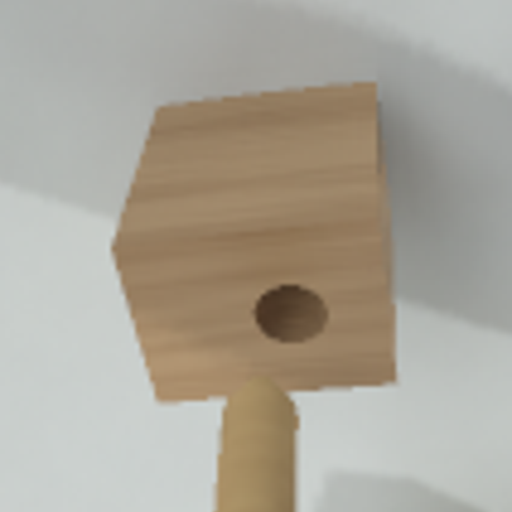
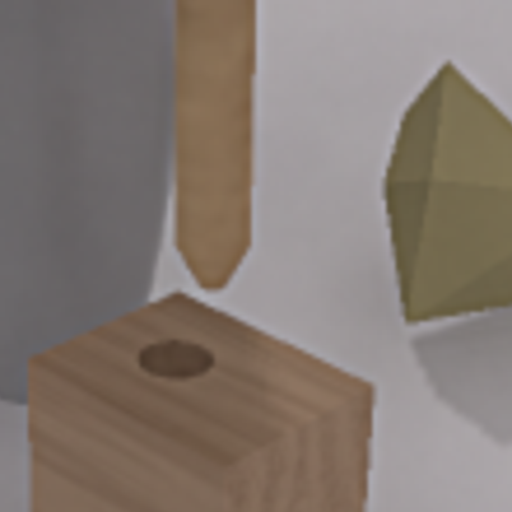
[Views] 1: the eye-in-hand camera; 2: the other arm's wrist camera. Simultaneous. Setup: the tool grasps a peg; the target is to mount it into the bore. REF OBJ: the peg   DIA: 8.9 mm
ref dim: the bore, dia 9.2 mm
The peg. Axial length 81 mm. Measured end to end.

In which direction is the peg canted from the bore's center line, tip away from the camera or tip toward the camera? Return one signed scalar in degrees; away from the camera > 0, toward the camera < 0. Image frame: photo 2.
-1.6

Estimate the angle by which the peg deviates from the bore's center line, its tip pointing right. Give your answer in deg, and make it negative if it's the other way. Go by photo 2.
1.0

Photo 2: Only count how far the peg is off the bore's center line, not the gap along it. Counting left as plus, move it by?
4.1 mm

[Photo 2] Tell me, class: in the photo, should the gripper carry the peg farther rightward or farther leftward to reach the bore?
It should carry it farther leftward.
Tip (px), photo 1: (261, 386)
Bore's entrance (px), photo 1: (291, 314)
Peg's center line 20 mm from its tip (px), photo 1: (255, 508)
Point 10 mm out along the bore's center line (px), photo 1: (287, 365)
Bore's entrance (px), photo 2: (175, 359)
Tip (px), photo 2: (212, 284)
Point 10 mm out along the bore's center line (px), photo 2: (177, 285)
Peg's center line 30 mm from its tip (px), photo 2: (215, 41)
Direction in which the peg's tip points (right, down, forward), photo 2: [0.00, 0.92, 0.39]
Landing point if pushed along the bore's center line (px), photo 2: (209, 363)
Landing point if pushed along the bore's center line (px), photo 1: (267, 331)
